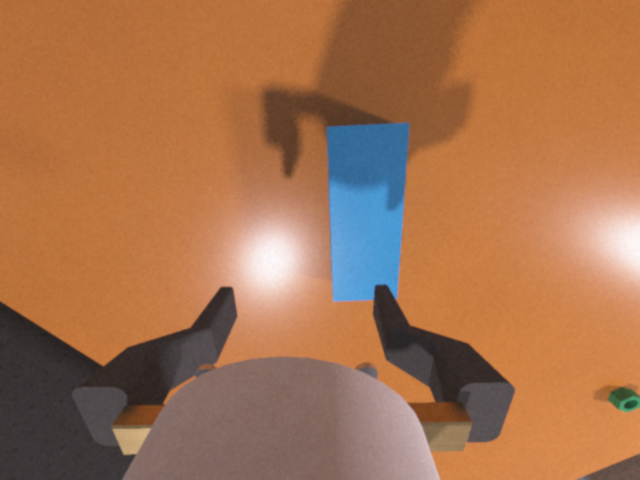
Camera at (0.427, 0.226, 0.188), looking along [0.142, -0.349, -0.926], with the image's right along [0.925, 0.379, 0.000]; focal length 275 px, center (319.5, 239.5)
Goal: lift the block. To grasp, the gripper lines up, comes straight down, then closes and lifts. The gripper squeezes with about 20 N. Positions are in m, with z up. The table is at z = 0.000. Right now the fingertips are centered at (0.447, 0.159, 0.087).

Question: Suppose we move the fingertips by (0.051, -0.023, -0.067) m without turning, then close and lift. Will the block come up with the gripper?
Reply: Yes

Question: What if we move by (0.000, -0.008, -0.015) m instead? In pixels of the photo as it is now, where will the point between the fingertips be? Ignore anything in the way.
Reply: (300, 296)

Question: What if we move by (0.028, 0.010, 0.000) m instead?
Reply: (372, 304)

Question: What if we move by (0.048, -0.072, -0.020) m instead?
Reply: (337, 398)
